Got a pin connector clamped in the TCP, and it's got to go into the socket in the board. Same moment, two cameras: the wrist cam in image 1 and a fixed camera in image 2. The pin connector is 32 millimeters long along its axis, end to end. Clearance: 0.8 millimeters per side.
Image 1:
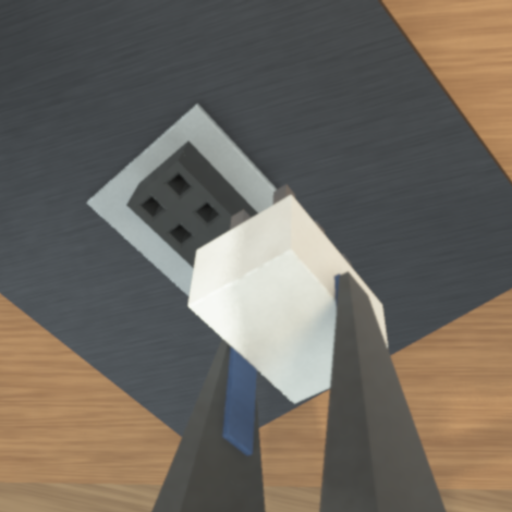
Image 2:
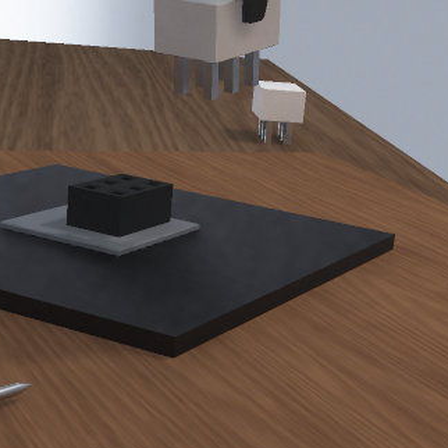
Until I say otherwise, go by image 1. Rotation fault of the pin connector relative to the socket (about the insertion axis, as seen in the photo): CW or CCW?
CW
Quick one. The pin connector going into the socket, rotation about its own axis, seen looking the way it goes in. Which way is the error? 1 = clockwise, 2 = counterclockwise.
1
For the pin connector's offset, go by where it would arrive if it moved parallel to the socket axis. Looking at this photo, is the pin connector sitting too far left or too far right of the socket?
It's sitting too far right.
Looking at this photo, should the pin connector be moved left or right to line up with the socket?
It should be moved left.
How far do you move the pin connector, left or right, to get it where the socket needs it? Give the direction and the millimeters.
26.7 mm left
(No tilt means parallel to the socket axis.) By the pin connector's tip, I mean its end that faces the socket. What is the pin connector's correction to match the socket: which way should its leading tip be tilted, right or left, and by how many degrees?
Right, 7 degrees
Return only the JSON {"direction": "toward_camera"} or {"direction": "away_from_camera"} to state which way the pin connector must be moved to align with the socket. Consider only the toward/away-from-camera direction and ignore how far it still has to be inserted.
{"direction": "away_from_camera"}
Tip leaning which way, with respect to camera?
Toward the camera.
